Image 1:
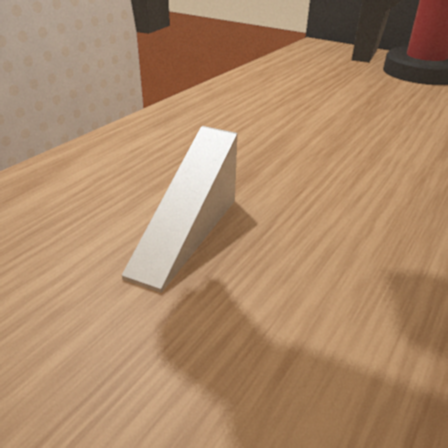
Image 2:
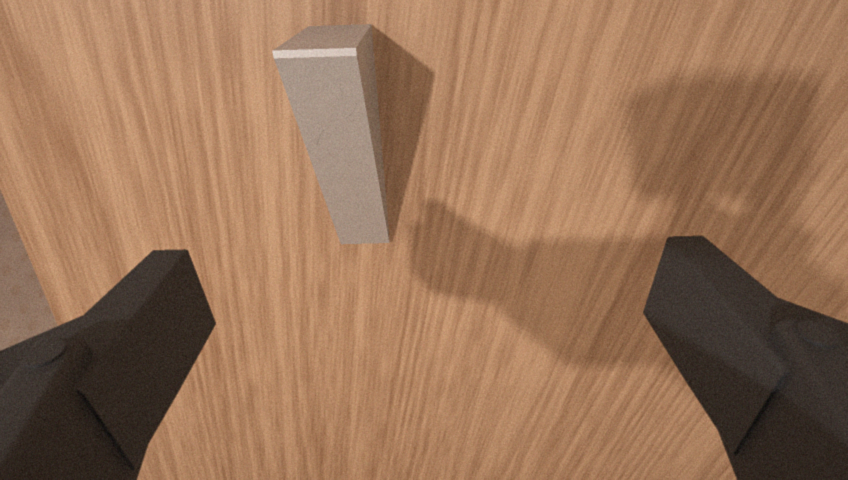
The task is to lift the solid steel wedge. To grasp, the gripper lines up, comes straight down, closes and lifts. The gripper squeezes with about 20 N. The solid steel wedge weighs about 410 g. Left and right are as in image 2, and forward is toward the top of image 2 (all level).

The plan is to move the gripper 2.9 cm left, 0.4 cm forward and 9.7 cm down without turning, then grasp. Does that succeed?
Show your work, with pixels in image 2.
Open fingertips: (229, 117) and (466, 110)
Their height above the table: 0.9 cm
Way in: clear.
The fingers overlap it by 2.9 cm from their tips.
Width at the pads: 2.2 cm
Once gripped, the pads press on it head-on.
Weight: about 410 g
Center of mass: (345, 128), 0.4 cm horizontally from the middle of where it's gripped
The pads can hold that.
Answer: Yes.

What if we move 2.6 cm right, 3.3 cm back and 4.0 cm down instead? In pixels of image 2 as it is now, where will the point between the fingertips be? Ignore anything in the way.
(507, 284)

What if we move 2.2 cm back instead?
(427, 360)

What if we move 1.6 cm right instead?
(508, 282)
